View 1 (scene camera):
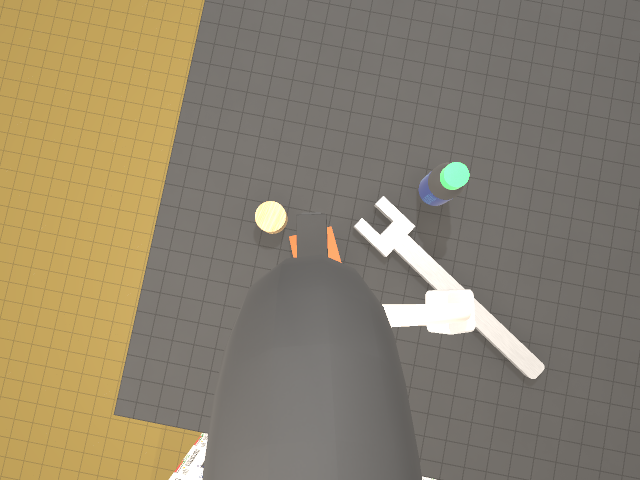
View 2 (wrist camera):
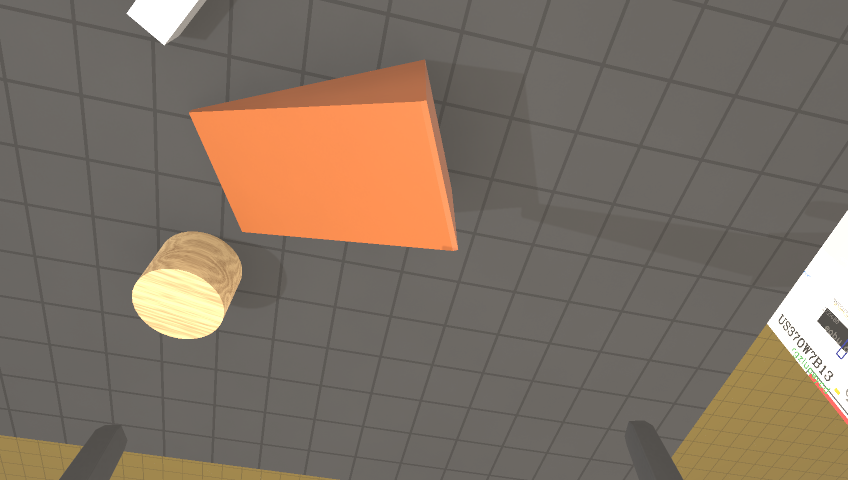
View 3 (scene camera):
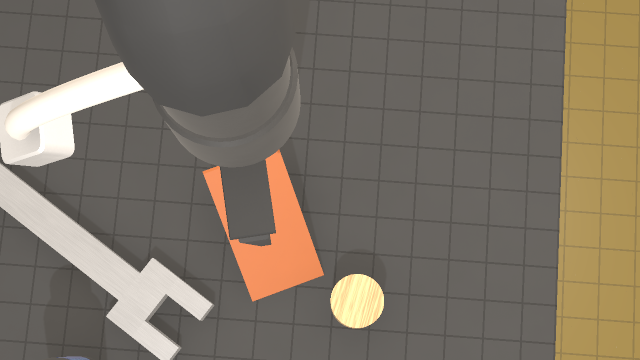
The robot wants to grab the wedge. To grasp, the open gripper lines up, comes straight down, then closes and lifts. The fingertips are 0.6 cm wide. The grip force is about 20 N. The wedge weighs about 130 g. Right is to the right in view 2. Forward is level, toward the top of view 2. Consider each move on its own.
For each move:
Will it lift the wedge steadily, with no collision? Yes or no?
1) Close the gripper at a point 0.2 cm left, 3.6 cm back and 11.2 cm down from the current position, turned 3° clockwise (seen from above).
No
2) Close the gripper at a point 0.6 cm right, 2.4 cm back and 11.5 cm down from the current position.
No
